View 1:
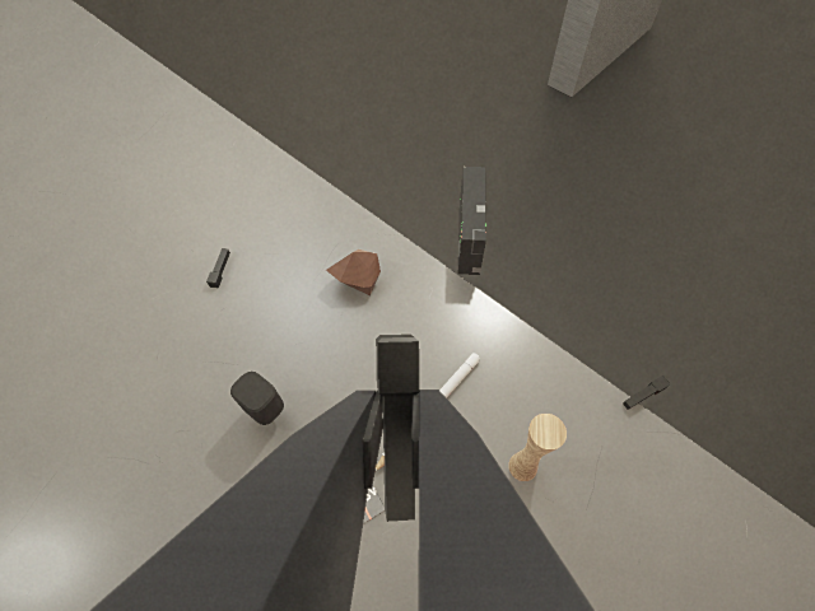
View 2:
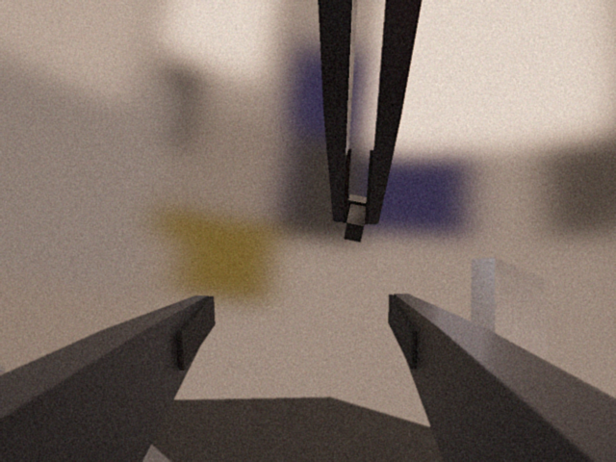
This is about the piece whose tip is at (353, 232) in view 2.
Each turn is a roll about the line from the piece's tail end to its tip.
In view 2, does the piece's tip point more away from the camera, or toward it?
toward
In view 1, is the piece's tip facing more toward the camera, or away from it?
away
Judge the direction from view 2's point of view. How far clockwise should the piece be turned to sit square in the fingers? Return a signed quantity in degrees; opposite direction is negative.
-7.7
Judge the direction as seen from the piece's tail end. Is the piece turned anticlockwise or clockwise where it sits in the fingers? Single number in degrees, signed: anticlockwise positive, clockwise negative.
7.7
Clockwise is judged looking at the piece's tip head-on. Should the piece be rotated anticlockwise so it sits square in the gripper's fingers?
yes
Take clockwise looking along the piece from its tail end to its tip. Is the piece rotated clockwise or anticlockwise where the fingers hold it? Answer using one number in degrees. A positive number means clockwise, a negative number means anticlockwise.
-7.7
